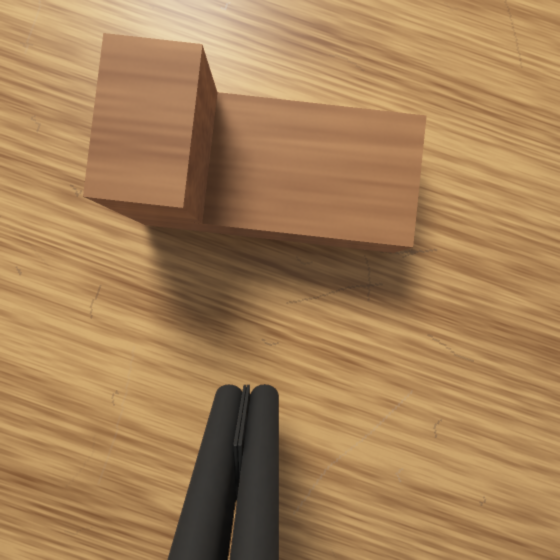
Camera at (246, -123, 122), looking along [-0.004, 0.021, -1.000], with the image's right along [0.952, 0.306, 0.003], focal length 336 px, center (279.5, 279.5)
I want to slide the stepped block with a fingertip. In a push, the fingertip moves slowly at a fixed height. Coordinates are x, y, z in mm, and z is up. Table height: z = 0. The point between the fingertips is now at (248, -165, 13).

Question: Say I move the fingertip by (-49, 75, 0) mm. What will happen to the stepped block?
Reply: It slides, and turns clockwise by about 35° (seen from above).

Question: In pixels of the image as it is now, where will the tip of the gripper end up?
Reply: (174, 144)

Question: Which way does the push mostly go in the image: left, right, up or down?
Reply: up
